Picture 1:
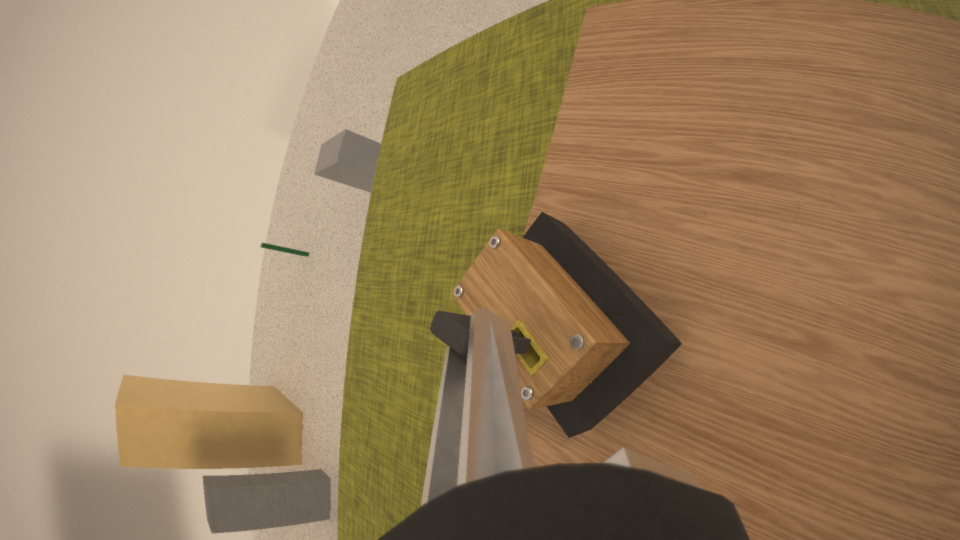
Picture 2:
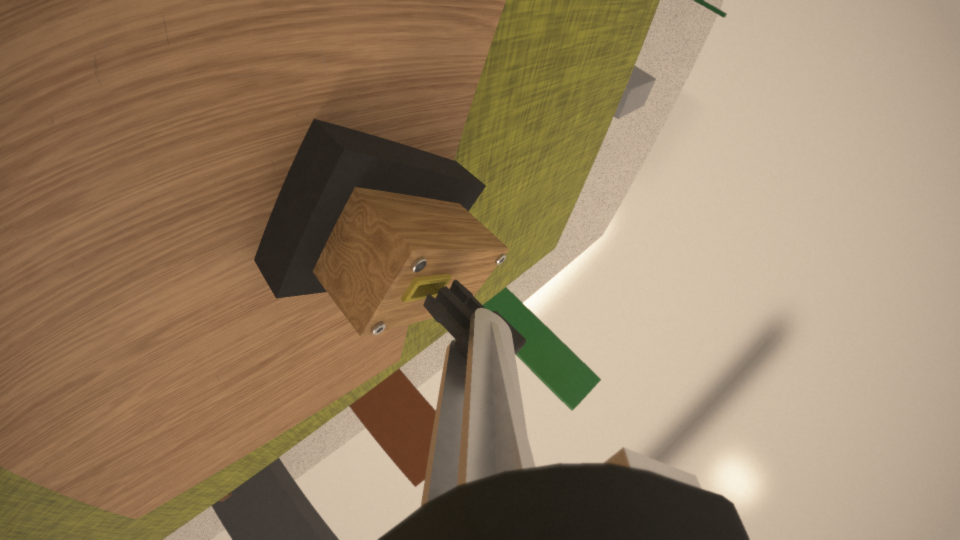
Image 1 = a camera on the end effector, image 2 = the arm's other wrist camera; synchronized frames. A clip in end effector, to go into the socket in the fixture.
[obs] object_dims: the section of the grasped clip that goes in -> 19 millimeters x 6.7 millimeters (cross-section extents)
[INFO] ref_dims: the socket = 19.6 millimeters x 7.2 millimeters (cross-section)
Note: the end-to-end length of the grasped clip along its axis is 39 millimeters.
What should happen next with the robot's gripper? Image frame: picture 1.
Twist the clip 23° clockwise, as seen from its rear end. Shift the clip 3.7 mm toward the bottom of the picture and 3.5 mm to the near side. Then push it straight in.
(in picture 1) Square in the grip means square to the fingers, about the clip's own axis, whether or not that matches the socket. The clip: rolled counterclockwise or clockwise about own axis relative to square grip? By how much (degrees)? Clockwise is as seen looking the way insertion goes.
23° counterclockwise
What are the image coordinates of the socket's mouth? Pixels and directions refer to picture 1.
(523, 347)
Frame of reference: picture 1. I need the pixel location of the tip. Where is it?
(514, 338)
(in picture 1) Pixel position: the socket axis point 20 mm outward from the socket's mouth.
(494, 346)
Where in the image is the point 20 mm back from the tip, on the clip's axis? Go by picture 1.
(483, 335)
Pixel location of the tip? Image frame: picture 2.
(439, 292)
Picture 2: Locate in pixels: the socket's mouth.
(429, 289)
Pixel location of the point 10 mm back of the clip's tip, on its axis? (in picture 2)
(456, 308)
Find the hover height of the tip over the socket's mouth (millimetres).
2.1
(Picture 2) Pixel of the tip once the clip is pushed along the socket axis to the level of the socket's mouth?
(436, 288)
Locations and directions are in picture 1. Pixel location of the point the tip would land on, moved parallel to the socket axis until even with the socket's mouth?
(517, 339)
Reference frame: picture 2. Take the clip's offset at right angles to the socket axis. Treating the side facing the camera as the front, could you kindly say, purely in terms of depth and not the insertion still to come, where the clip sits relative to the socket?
Behind it
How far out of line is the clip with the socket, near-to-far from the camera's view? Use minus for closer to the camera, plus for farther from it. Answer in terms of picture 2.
+4.4 mm
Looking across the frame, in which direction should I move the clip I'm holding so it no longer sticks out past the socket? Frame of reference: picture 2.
To the left.
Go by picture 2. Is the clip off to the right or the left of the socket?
It's off to the right.
